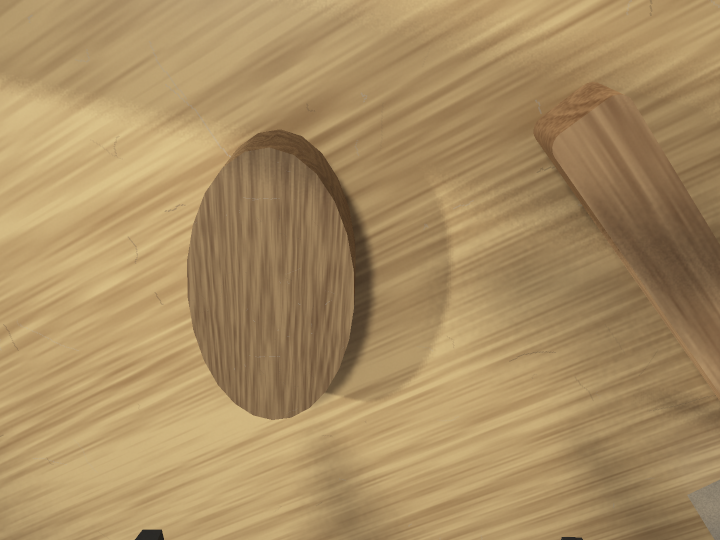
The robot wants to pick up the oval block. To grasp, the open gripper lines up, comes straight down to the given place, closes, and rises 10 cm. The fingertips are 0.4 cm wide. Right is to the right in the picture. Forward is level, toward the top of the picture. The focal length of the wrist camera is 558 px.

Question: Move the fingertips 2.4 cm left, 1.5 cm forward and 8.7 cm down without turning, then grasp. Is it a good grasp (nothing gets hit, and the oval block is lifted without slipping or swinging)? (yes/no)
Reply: yes
